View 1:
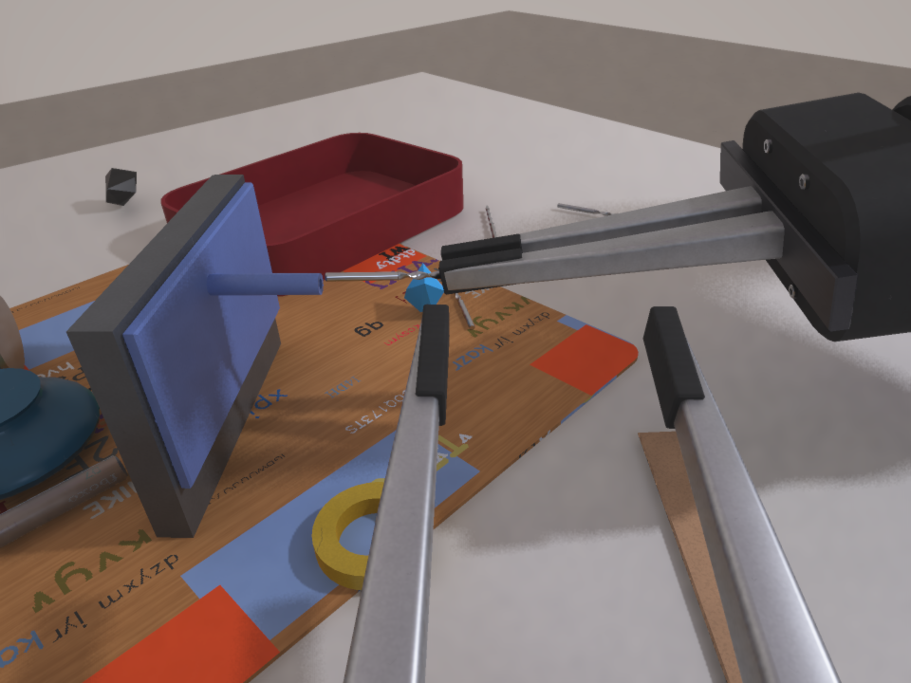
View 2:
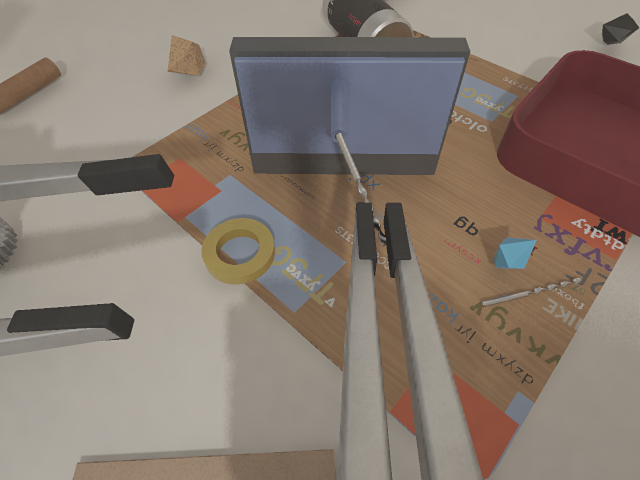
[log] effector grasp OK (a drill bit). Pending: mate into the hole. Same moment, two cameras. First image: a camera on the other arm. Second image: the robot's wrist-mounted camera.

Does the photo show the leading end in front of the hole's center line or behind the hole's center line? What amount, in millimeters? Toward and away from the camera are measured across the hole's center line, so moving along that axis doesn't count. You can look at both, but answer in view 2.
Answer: In front, 3 mm
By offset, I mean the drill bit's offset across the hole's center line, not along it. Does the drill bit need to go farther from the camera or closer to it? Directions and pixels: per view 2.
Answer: Farther from the camera, by 3 mm.
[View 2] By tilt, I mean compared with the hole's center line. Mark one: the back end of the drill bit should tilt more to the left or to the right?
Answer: left
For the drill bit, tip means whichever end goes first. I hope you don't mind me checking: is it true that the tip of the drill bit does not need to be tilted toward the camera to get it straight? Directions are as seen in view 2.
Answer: Yes
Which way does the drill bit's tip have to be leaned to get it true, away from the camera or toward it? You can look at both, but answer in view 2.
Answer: Away
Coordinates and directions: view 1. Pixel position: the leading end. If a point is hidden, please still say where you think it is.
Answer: (325, 277)
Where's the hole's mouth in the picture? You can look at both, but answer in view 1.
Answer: (320, 283)
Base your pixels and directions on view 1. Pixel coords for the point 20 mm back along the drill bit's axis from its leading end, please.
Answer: (380, 276)
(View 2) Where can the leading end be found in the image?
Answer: (338, 135)
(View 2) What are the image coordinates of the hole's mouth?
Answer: (339, 136)
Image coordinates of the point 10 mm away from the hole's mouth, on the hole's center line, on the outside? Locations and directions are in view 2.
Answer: (339, 151)
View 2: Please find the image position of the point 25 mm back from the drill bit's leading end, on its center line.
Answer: (357, 178)
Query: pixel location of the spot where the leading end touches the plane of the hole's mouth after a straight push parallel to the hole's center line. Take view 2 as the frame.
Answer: (338, 131)
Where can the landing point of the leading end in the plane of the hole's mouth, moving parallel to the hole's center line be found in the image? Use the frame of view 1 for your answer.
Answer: (319, 277)
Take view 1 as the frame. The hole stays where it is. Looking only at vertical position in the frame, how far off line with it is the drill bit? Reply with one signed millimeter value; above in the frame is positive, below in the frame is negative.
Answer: +2 mm
